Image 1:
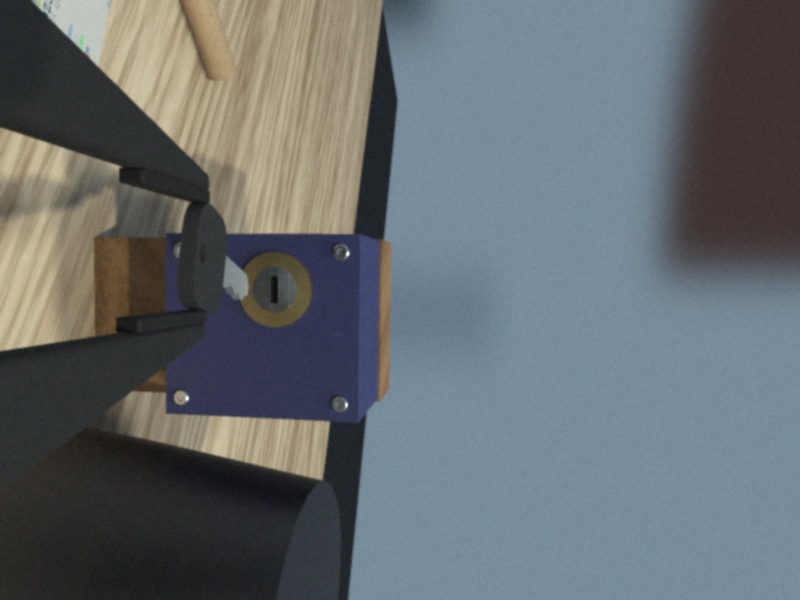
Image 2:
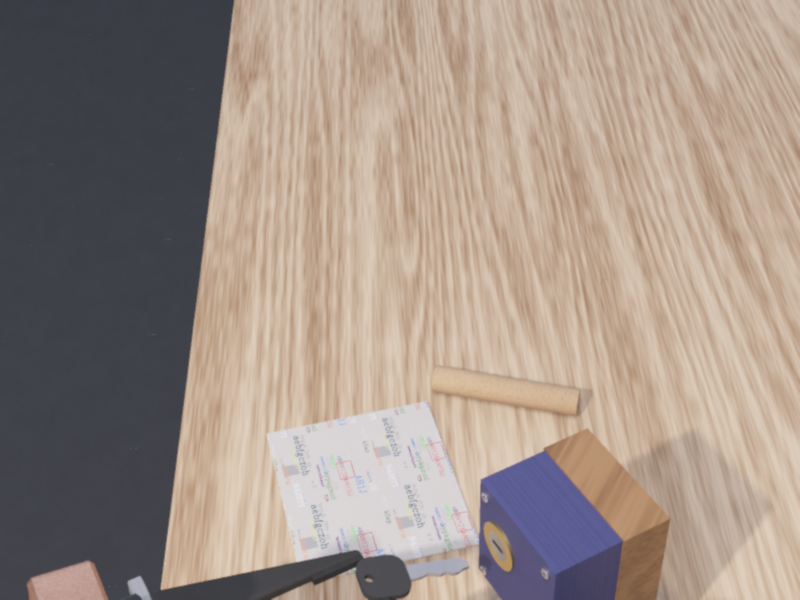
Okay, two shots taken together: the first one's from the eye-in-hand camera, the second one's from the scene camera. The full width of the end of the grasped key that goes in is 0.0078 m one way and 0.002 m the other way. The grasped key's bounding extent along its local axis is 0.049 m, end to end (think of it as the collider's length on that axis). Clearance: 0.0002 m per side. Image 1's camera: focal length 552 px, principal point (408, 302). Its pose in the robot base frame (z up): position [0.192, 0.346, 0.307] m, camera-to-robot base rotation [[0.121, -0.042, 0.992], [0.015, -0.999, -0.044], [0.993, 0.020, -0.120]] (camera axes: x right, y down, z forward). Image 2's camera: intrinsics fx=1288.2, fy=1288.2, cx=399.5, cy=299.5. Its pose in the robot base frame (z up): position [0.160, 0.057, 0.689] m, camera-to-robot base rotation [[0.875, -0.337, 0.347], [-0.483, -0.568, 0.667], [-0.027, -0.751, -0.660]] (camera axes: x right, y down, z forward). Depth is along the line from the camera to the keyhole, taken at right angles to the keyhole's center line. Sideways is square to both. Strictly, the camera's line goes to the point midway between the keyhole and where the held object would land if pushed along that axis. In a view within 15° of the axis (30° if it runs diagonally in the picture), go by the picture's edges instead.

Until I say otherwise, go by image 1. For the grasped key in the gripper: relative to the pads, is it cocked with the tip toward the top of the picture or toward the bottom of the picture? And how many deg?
11° down

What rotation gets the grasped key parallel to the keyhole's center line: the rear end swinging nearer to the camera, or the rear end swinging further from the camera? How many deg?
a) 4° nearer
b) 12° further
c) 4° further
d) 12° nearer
b

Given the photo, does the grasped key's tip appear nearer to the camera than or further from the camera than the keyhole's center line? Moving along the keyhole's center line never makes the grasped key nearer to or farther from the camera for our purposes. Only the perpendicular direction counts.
Further
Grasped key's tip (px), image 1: (244, 290)
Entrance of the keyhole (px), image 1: (274, 289)
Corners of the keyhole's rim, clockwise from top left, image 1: (270, 276), (278, 276), (277, 303), (270, 303)
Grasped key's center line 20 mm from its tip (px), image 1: (226, 276)
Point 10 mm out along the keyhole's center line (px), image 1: (261, 290)
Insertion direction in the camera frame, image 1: [0.12, -0.04, 0.99]
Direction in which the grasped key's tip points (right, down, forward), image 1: [-0.08, 0.15, 0.99]
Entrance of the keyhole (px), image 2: (497, 546)
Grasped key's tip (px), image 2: (468, 565)
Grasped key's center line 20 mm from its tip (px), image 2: (424, 571)
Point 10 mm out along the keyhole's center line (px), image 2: (477, 556)
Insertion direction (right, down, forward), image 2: [0.88, -0.34, 0.35]
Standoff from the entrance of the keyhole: 15 mm
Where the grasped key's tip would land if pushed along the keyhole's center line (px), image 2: (497, 551)
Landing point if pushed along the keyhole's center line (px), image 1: (264, 289)

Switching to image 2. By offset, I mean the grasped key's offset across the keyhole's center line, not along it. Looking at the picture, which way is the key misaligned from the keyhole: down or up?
Down
